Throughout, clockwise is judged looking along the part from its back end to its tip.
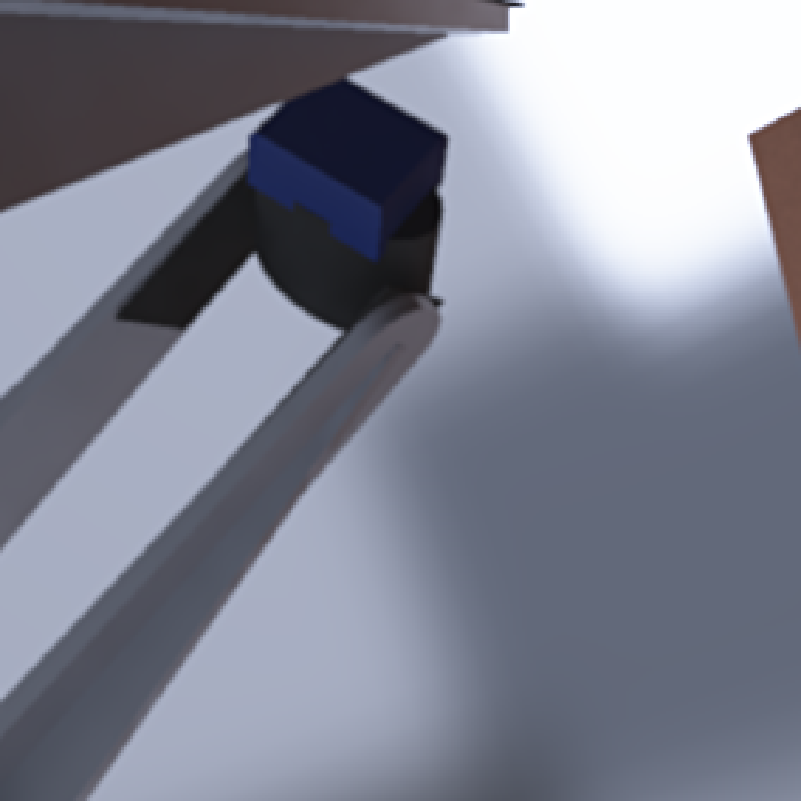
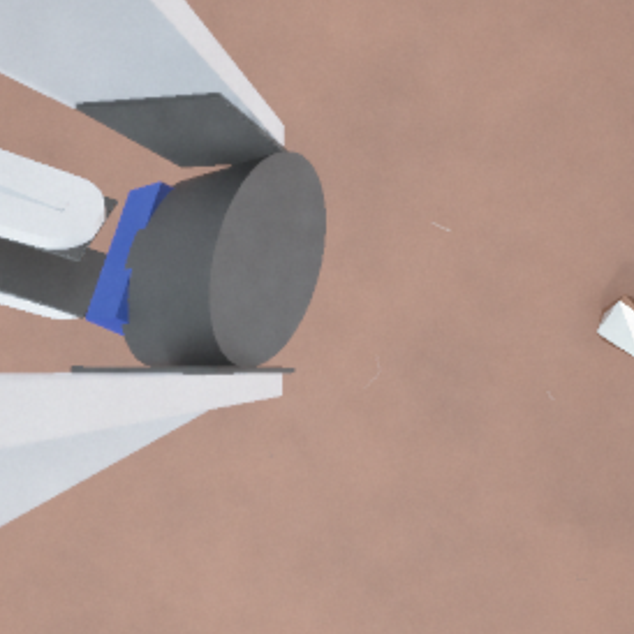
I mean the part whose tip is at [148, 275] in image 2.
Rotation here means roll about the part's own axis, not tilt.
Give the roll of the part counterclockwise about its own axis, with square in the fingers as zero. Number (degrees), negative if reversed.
-19.5
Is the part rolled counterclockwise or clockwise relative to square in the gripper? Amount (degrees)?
clockwise, 19.5 degrees
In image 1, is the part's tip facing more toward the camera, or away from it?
toward
